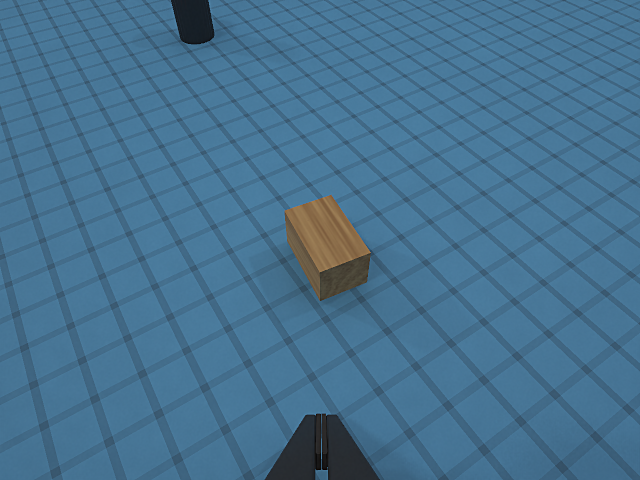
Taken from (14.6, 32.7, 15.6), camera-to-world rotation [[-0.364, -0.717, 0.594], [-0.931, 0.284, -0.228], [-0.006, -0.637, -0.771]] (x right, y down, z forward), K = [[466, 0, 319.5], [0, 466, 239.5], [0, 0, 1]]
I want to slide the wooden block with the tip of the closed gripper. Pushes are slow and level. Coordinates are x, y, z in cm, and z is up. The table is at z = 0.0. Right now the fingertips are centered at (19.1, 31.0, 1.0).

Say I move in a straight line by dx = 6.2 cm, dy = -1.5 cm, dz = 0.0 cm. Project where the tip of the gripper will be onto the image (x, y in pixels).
(297, 257)

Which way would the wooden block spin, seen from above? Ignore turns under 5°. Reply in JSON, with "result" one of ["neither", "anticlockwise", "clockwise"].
{"result": "neither"}
